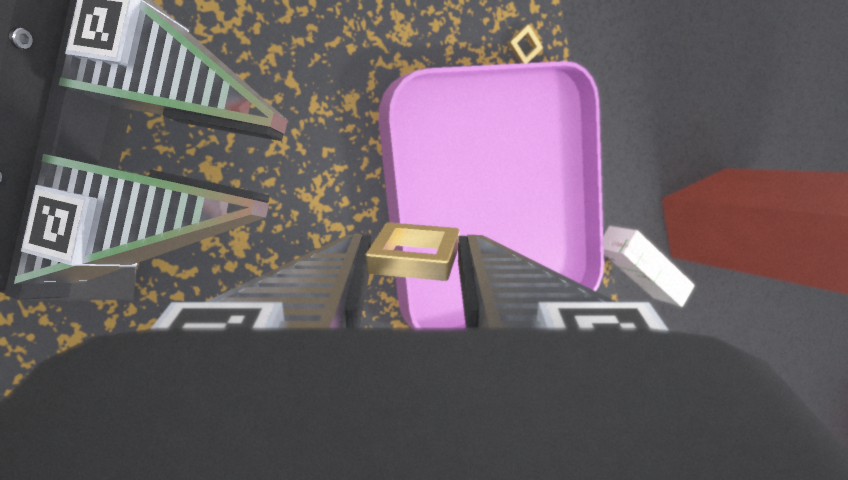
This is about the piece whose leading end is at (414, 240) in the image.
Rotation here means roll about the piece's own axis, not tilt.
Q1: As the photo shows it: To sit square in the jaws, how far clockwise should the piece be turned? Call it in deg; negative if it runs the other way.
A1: -11

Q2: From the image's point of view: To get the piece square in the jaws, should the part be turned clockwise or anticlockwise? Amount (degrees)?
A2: 11 deg anticlockwise

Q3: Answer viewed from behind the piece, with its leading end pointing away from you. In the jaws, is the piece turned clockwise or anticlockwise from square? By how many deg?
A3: 11 deg anticlockwise

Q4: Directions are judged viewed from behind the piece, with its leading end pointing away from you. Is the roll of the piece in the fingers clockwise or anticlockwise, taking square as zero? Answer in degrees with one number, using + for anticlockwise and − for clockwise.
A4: +11
